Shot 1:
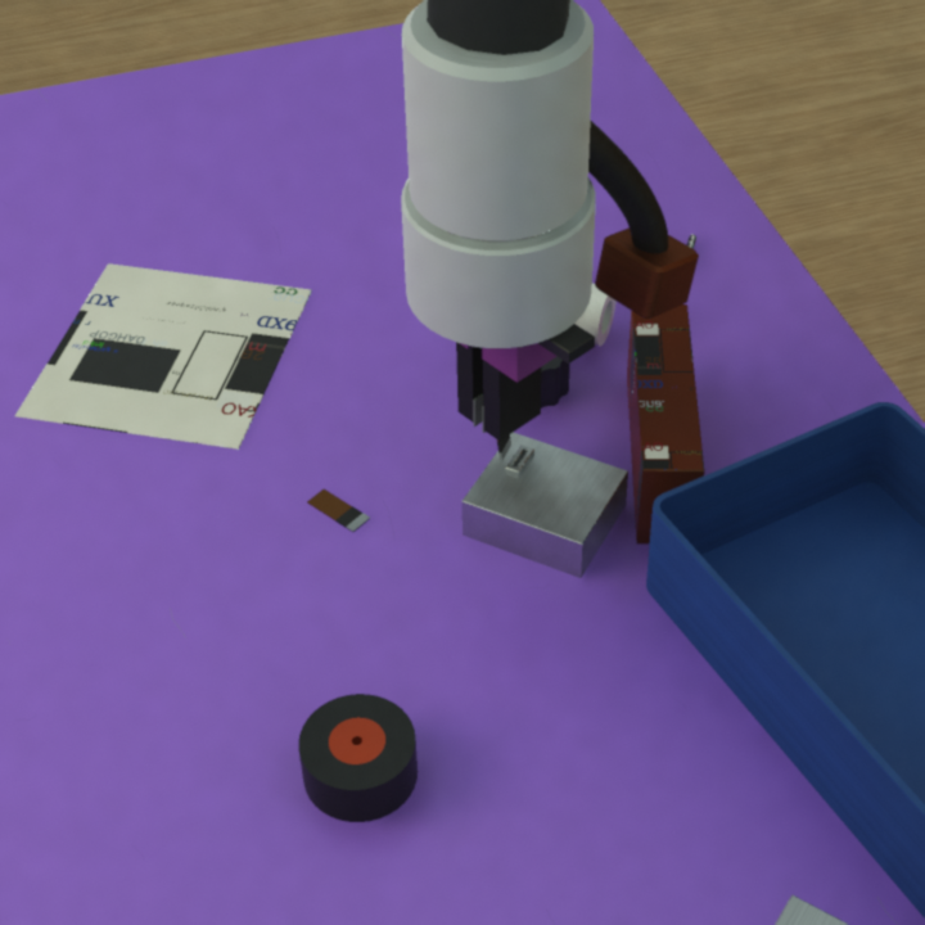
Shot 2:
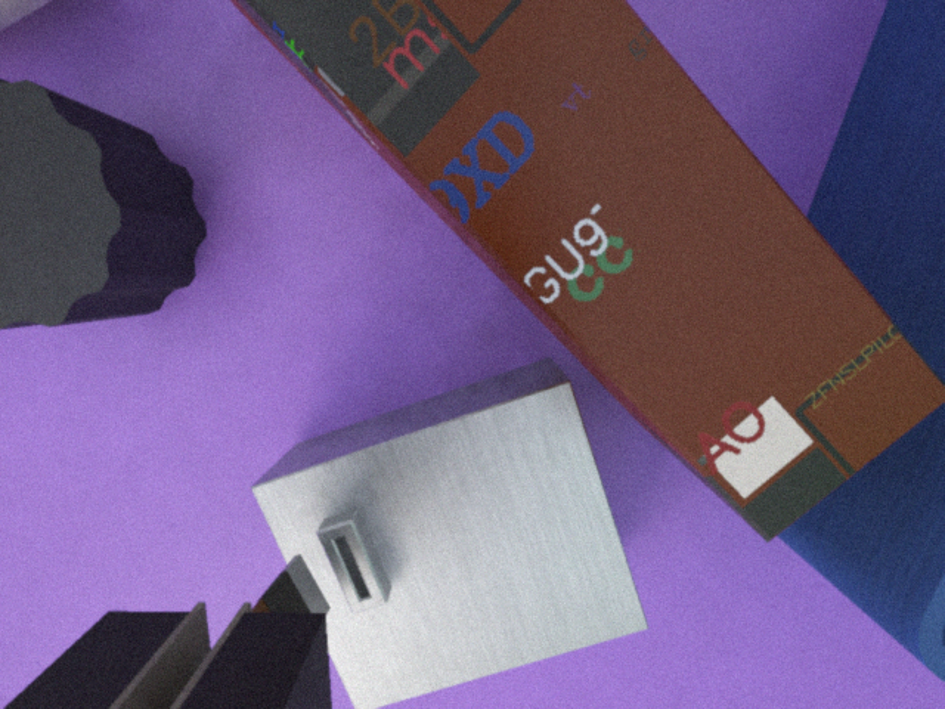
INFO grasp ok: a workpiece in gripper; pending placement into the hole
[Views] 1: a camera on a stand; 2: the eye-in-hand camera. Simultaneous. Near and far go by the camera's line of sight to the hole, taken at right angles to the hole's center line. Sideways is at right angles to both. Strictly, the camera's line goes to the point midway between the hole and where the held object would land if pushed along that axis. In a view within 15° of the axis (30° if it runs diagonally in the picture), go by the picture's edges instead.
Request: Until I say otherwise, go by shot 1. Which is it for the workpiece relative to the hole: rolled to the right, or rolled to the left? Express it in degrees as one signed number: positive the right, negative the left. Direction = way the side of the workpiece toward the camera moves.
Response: 5
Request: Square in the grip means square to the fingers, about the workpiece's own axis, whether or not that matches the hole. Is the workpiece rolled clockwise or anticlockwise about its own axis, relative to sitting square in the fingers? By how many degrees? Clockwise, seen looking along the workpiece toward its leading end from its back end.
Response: anticlockwise, 25°
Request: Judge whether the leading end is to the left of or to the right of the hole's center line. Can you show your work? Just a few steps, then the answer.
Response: Leading end at (505, 452), hole at (519, 457)
Gap along the axis ≈ 0.3 mm
Pushed straight in, it lands at (505, 452)
Its miss has a component of 14.0 px to the left
Scale that way ≈ 2.42 px/mm
Offset = 14.0 / 2.42 = 5.8 mm
Final answer: left
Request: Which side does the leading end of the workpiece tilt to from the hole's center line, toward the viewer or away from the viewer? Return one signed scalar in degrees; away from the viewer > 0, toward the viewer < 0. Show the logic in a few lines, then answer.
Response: If it were straight, the workpiece would be seen about 46° from end-on
It's seen about 50° from end-on
Its back end leans 50 - 46 = 4° away from the viewer, so its leading end points toward the viewer
Final answer: -4
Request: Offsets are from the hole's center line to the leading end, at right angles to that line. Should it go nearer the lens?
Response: Yes
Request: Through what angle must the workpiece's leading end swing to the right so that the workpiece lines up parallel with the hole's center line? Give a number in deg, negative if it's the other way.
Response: -8
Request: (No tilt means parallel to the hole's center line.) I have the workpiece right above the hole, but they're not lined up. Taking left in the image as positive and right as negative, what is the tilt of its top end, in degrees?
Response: 8°
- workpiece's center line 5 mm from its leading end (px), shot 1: (504, 443)
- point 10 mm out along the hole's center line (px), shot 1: (520, 440)
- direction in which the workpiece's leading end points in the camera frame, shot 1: [0.16, 0.75, 0.64]
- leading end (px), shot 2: (312, 581)
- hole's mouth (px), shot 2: (351, 569)
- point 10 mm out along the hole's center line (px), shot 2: (333, 613)
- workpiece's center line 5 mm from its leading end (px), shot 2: (296, 604)
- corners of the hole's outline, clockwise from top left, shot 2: (333, 540), (343, 537), (370, 597), (359, 600)
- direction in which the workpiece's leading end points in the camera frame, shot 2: [0.16, -0.24, 0.96]
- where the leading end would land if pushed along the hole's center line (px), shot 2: (313, 580)
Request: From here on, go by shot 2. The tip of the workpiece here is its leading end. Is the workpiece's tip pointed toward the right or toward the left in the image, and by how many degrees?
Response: Toward the right, 6°
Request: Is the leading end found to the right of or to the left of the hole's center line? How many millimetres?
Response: left, 4.7 mm
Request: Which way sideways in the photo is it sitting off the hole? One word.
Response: left
